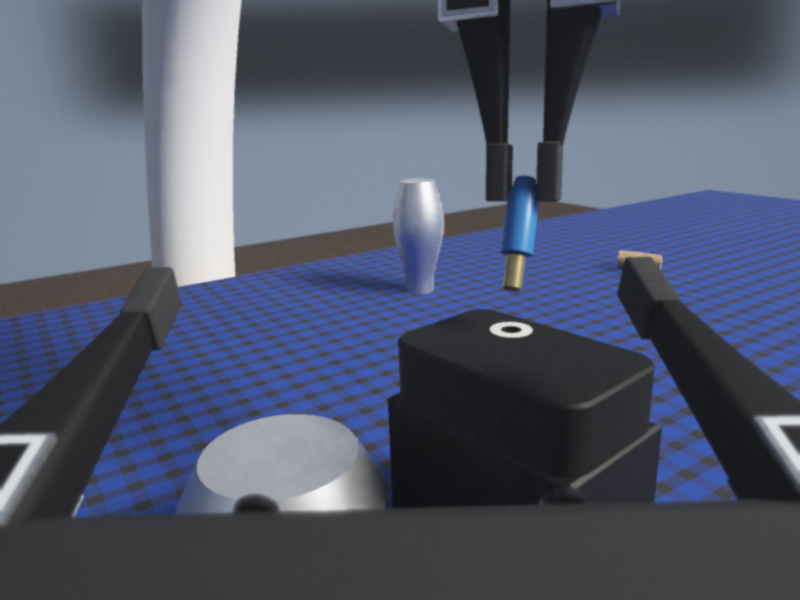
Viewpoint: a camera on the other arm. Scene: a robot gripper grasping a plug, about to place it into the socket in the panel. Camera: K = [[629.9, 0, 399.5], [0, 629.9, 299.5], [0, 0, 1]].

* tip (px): (511, 290)
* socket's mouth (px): (511, 329)
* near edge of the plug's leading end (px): (512, 289)
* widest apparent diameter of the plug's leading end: 14 px
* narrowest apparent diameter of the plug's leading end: 2 px
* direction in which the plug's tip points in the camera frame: [-0.14, 0.98, -0.14]
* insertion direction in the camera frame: [0.04, 0.95, 0.31]
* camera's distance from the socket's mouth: 18.7 cm
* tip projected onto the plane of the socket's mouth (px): (510, 329)
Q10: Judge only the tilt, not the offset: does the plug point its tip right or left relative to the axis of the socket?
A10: left
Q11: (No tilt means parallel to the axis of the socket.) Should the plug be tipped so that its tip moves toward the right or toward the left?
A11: Its tip should move toward the right.
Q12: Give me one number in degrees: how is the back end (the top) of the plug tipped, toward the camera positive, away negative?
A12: -27°
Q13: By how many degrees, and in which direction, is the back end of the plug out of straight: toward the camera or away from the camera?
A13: 27°, away from the camera
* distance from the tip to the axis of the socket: 0.1 mm
